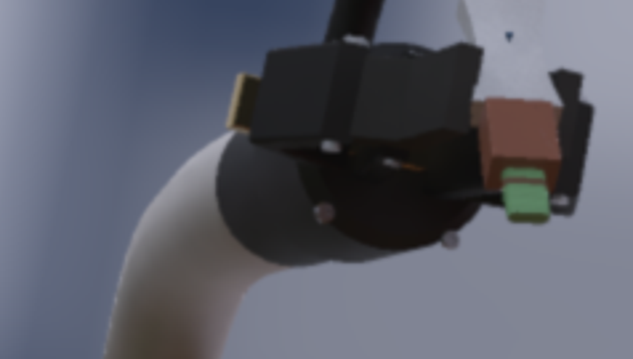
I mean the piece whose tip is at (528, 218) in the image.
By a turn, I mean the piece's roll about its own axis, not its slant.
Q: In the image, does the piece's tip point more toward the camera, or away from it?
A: Toward

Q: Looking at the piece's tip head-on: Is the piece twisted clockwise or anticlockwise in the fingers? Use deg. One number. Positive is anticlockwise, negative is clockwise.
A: +13

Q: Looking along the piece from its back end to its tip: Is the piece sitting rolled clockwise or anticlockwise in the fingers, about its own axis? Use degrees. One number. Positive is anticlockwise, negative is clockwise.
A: -13

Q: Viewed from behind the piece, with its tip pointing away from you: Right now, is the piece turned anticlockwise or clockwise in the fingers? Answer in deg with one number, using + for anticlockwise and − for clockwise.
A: -13
